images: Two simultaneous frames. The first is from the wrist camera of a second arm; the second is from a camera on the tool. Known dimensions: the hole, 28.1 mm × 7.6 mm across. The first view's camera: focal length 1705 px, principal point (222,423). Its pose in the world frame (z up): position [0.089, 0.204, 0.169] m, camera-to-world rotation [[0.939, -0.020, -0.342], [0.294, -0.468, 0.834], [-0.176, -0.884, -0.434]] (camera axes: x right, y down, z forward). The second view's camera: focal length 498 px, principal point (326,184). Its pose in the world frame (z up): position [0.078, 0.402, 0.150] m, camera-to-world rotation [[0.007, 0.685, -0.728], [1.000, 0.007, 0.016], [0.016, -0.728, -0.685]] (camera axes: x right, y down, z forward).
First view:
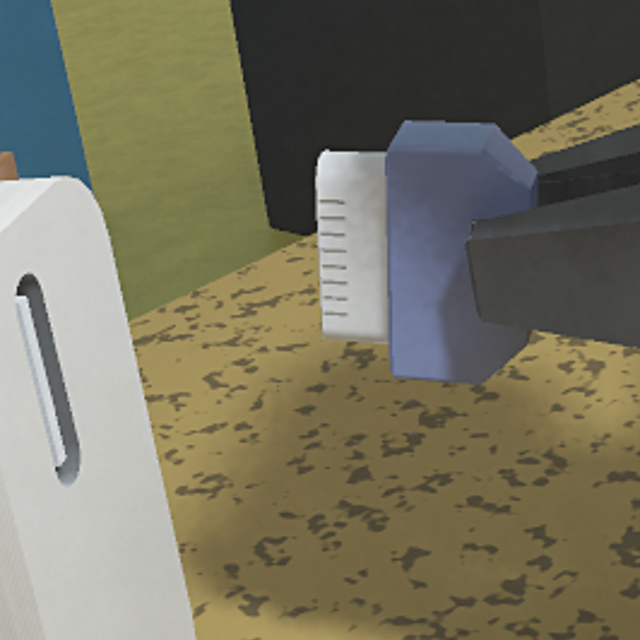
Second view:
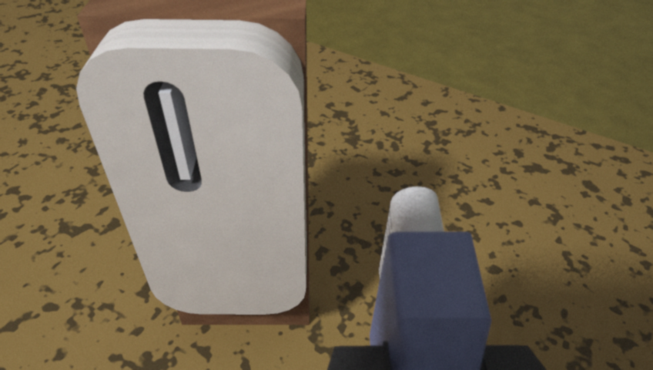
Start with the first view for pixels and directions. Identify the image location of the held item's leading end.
(324,247)

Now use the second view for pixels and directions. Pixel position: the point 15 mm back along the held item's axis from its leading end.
(416,319)

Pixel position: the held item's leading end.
(405,237)

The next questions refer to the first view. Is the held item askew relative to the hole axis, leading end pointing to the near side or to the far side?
Near side

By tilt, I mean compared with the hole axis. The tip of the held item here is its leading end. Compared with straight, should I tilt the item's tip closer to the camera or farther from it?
Farther from the camera.

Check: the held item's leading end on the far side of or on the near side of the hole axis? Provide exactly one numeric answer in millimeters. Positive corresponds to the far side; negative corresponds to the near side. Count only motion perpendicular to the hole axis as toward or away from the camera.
+41.1

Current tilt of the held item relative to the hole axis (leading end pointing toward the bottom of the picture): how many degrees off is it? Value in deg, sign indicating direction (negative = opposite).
-6

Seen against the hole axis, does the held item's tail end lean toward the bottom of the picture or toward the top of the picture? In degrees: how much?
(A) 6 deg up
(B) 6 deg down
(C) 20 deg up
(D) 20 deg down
B

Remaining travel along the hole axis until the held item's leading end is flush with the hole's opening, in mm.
23.4 mm

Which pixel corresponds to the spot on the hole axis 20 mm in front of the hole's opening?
(203,377)

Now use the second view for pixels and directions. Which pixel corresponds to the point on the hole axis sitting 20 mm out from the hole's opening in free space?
(150,214)

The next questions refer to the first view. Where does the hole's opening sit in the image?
(49,382)

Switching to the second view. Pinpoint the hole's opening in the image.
(174,141)

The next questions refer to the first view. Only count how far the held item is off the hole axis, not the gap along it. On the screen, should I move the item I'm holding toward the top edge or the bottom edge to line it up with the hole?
bottom

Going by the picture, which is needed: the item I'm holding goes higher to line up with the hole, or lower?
lower

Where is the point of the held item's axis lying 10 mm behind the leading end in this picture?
(395,251)

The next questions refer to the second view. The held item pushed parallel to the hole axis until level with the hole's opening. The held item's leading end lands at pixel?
(391,150)

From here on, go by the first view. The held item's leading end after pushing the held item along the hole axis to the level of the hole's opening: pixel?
(168,256)

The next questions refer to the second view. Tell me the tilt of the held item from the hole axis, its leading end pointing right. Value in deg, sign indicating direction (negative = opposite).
-1

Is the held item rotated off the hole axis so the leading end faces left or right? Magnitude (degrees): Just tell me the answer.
1 deg left
